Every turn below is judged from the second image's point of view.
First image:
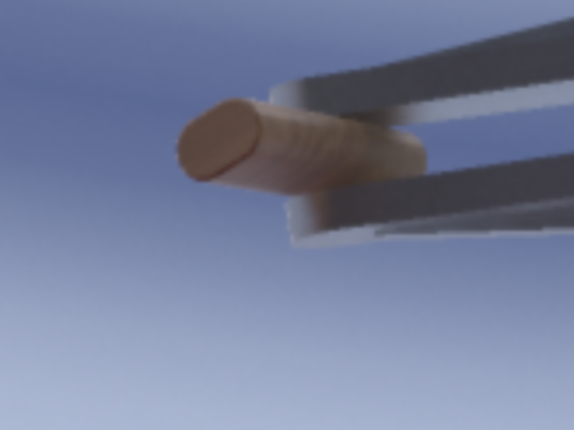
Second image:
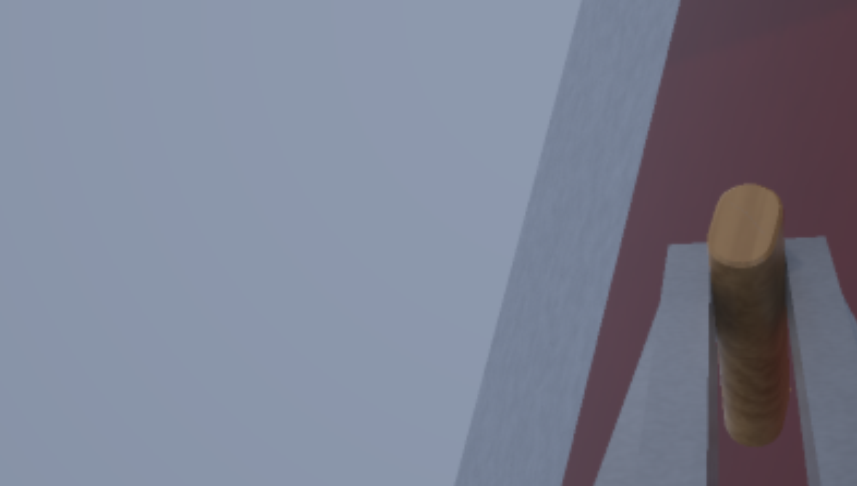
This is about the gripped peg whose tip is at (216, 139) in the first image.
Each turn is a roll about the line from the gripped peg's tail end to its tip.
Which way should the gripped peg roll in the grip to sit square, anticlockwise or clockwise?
anticlockwise

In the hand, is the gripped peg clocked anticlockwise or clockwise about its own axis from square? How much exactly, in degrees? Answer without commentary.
16 degrees clockwise
